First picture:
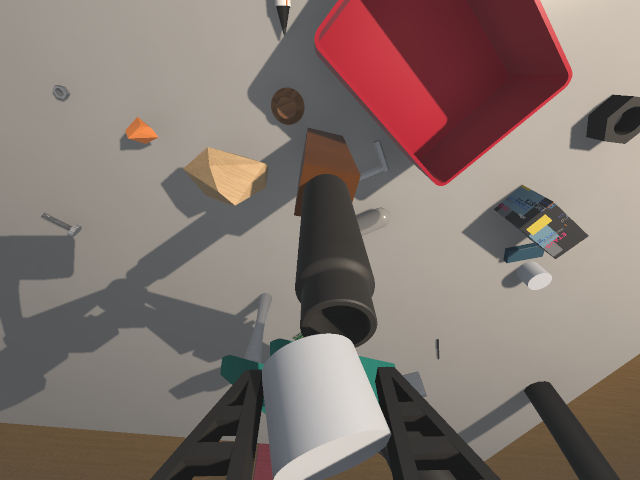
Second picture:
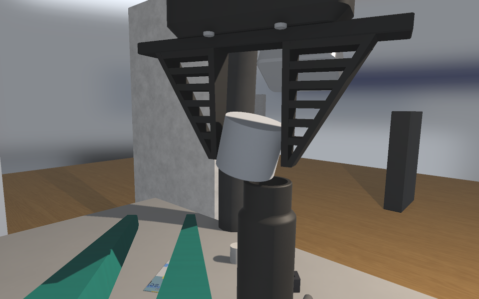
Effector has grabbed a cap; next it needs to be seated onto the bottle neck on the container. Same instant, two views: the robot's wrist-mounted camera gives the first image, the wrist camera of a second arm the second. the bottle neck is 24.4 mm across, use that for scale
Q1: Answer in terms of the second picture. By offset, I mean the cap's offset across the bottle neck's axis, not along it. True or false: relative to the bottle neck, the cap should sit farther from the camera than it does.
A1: True

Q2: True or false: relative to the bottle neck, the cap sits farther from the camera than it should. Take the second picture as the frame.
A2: False

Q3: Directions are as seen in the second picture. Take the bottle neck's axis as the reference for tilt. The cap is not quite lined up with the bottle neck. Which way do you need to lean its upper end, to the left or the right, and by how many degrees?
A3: To the left, 12°

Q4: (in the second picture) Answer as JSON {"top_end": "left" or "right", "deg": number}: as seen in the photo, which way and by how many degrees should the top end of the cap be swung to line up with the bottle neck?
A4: {"top_end": "left", "deg": 12}

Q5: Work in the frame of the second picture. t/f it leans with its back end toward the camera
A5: true

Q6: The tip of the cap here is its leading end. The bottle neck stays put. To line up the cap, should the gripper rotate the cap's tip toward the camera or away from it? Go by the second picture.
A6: Rotate the tip 10° toward the camera.
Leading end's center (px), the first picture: (309, 362)
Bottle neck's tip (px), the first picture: (338, 328)
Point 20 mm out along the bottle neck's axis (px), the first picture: (345, 393)
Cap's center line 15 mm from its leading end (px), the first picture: (323, 416)
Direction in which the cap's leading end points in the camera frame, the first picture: [-0.28, -0.58, 0.77]
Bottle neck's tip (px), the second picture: (267, 180)
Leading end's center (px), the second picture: (244, 168)
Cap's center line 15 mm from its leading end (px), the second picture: (251, 139)
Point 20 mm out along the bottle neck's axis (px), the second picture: (268, 141)
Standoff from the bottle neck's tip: 7 mm
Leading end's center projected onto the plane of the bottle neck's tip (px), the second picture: (244, 181)
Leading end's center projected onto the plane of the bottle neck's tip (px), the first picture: (309, 343)

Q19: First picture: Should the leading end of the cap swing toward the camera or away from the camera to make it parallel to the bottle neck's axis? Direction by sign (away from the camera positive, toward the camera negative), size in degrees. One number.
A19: 5

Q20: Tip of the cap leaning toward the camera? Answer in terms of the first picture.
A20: Yes
